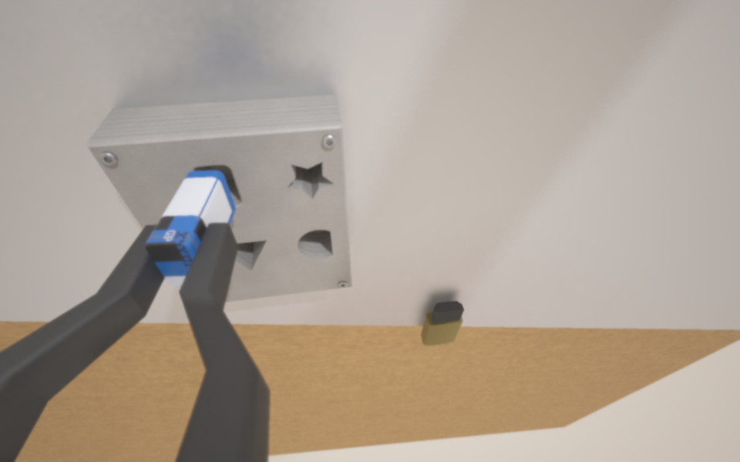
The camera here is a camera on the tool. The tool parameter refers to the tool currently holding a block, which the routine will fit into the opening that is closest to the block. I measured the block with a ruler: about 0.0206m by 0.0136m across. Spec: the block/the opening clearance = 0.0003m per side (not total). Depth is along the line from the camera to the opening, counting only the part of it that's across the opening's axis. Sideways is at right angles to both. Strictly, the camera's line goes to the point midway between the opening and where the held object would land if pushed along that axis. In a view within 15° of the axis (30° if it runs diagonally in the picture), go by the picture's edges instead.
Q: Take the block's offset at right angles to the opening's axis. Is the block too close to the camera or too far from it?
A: Too close
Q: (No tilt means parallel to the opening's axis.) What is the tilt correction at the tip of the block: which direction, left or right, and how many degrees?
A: Left, 7°
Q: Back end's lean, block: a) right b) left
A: b
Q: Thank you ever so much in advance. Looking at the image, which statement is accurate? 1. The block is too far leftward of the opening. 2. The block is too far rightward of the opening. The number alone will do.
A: 1
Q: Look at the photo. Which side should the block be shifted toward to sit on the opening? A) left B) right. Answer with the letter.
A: B
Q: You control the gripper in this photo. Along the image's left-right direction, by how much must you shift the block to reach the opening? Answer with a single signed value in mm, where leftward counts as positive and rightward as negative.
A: -1.5 mm
